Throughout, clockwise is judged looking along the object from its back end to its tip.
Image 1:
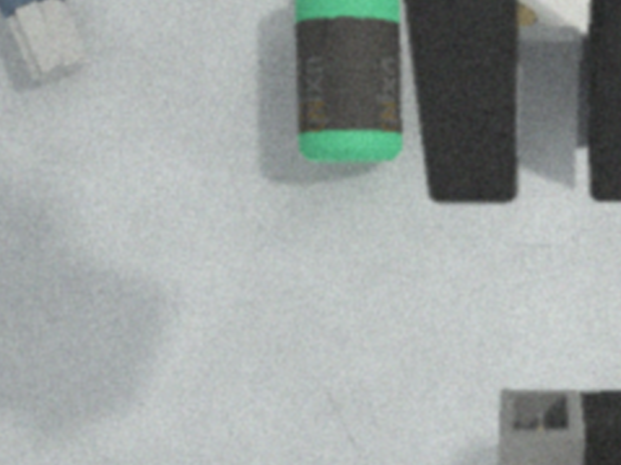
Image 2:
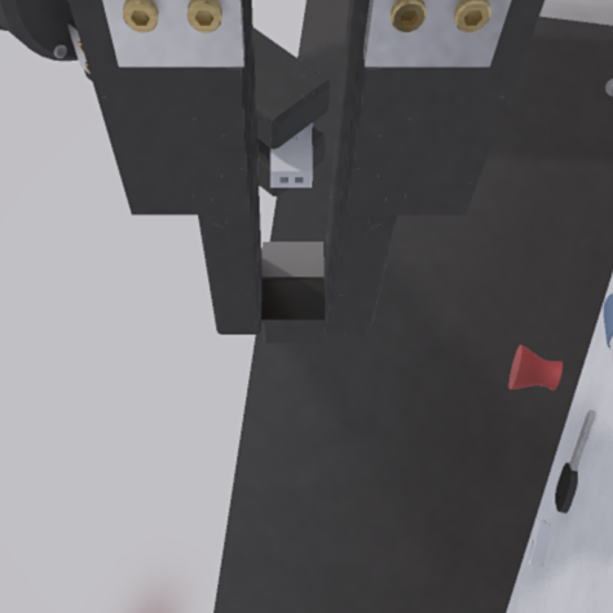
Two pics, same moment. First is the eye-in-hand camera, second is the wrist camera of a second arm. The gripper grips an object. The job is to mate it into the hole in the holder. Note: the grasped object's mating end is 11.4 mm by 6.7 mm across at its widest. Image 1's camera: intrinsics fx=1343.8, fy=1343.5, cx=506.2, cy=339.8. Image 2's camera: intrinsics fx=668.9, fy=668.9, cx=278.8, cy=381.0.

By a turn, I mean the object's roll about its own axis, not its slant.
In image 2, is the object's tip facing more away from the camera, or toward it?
Toward
